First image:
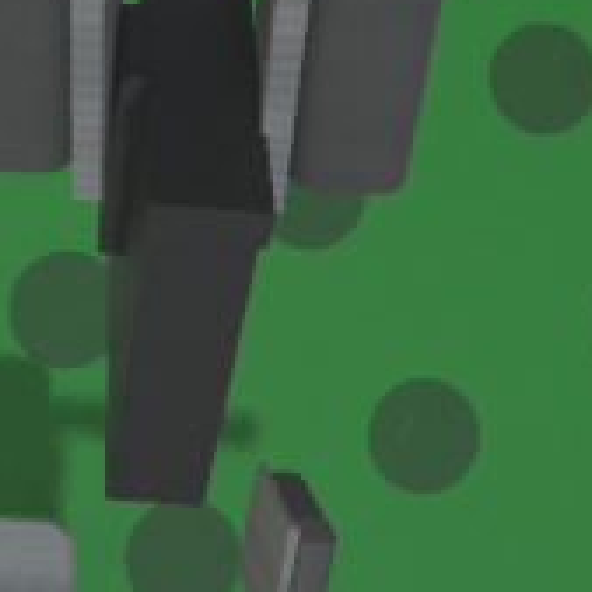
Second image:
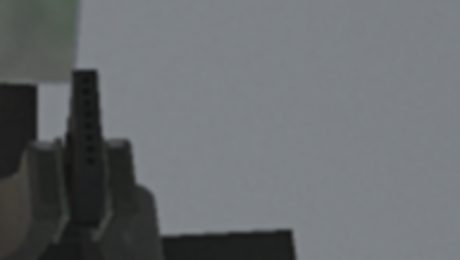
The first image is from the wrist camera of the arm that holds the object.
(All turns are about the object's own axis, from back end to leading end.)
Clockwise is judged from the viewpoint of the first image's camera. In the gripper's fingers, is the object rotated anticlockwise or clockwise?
Anticlockwise

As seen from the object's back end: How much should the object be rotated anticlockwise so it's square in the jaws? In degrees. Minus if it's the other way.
-3.9

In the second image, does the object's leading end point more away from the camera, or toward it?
Toward

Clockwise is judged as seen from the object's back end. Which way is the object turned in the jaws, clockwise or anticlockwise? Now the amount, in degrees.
3.9° anticlockwise
